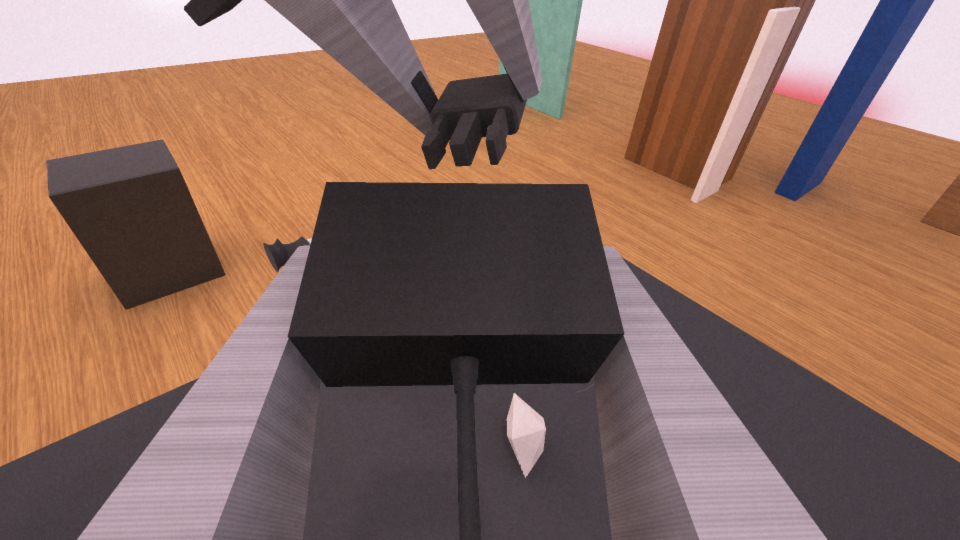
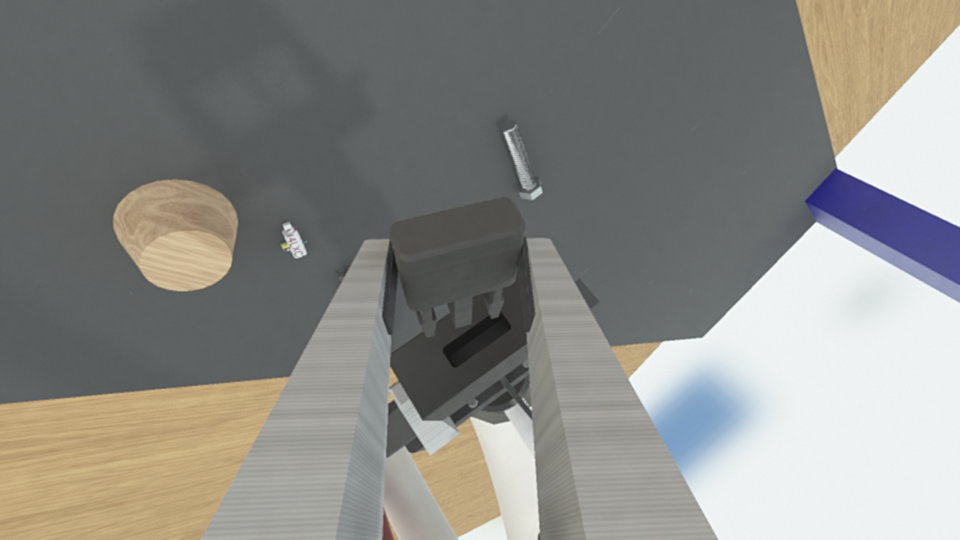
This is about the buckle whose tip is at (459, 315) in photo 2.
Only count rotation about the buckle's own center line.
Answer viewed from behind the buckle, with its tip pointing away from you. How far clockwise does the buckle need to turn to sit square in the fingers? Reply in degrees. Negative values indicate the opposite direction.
17
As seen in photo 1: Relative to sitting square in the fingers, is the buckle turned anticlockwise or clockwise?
Clockwise
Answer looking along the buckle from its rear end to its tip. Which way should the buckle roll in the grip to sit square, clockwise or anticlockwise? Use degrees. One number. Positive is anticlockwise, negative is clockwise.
-17
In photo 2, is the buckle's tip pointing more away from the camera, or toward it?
Away
